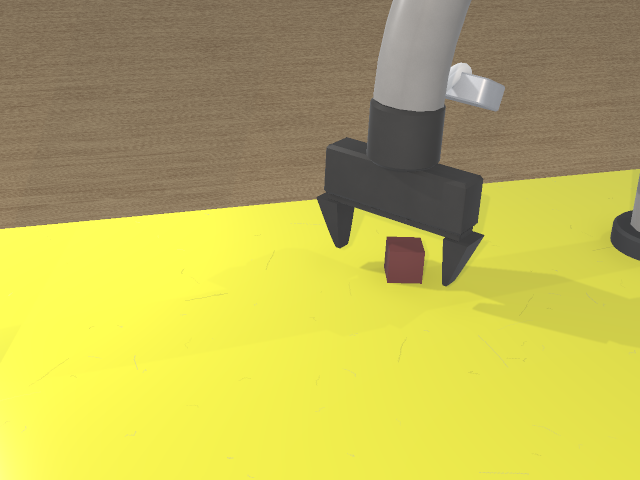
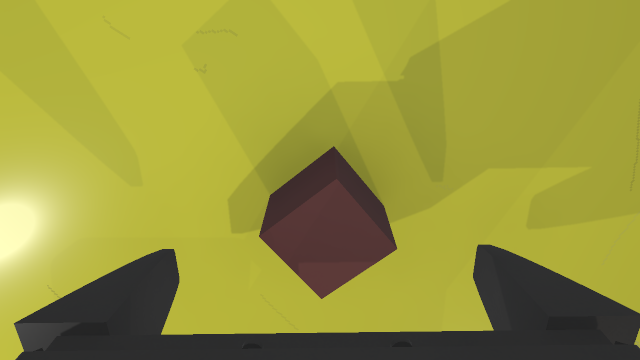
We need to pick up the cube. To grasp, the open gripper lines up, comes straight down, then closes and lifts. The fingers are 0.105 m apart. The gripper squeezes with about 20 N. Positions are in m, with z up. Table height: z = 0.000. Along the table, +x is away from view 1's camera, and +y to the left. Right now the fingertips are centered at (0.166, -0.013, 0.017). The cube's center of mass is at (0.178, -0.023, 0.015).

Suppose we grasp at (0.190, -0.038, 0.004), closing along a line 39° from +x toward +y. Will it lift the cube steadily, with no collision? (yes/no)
no
